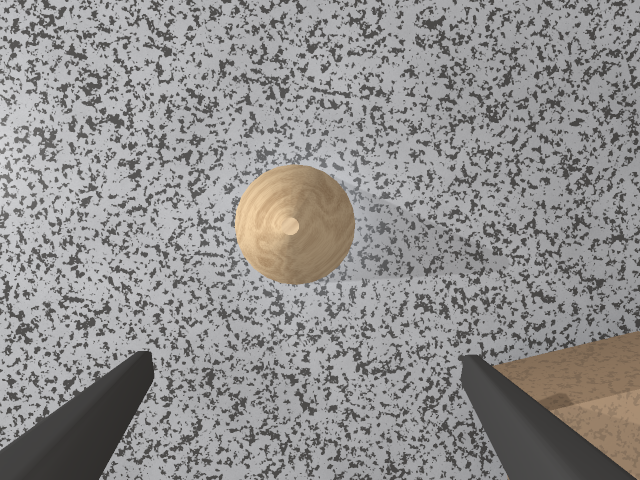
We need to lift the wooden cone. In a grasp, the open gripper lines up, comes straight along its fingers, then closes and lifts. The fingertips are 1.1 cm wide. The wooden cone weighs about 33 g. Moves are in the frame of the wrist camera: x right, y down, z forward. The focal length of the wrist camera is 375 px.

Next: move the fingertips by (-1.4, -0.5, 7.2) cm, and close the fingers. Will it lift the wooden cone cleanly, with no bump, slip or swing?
No

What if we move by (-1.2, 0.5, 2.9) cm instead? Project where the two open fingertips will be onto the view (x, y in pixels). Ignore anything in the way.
(154, 350) and (398, 353)

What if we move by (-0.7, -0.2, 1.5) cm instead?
(151, 343) and (423, 346)

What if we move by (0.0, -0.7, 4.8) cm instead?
(204, 308) and (418, 311)
